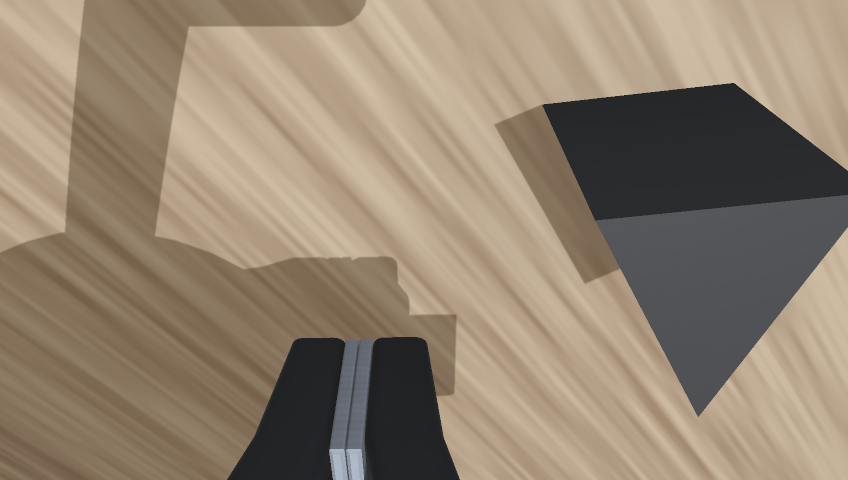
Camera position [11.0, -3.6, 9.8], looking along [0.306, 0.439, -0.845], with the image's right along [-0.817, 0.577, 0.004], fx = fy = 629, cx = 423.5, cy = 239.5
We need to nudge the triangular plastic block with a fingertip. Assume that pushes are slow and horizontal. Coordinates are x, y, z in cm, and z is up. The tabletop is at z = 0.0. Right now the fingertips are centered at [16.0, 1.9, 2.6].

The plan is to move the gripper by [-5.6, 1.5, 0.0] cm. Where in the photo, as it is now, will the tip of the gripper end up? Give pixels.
[734, 289]

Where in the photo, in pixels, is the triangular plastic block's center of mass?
[668, 211]

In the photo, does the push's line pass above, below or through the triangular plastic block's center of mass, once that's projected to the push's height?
Below it

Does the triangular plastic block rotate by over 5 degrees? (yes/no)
yes

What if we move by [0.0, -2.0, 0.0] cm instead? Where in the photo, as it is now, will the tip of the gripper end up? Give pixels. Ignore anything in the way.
[278, 310]
